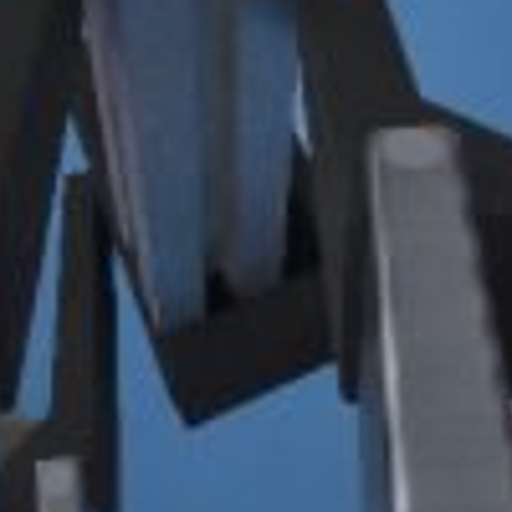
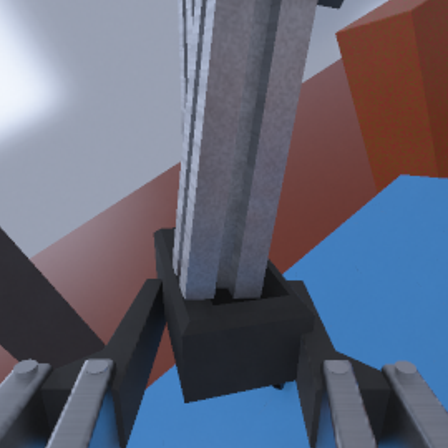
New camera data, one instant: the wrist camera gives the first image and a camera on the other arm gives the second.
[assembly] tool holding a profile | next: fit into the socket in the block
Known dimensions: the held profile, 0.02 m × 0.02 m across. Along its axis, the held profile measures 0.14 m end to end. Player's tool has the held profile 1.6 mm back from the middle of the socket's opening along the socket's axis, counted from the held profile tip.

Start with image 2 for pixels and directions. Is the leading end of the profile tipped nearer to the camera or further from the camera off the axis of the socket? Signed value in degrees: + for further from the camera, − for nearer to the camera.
-3

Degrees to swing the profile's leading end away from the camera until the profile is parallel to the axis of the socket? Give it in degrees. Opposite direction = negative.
3

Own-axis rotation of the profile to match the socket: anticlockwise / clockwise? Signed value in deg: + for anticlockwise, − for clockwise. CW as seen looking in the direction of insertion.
0

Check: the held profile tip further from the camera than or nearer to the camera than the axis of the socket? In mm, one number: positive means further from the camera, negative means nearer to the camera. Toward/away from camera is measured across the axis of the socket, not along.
-2.8

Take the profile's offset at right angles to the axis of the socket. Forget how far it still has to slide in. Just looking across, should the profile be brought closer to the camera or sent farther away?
farther away

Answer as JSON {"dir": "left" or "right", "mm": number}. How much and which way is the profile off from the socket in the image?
{"dir": "left", "mm": 7.5}

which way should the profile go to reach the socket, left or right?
right

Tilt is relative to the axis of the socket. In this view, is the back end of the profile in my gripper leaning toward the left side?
No

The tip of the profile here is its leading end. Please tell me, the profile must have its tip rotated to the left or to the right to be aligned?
To the right.

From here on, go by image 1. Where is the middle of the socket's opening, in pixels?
[243, 229]

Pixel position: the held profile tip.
[197, 250]

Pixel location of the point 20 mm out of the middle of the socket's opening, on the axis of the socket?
[229, 179]

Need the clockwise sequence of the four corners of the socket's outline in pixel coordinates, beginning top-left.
[158, 198], [277, 146], [331, 262], [205, 320]

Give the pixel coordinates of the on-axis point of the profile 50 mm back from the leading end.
[189, 85]

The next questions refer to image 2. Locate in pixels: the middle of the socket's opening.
[240, 280]

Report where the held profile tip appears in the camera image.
[214, 280]

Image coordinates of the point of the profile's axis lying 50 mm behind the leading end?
[241, 82]

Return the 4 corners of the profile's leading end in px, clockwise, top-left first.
[172, 264], [238, 264], [260, 297], [184, 299]

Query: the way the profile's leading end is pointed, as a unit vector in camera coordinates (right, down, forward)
[-0.16, 0.90, 0.40]

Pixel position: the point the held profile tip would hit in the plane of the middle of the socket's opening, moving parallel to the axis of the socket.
[214, 285]

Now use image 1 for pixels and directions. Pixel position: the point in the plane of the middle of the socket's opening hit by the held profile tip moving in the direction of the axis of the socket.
[198, 253]
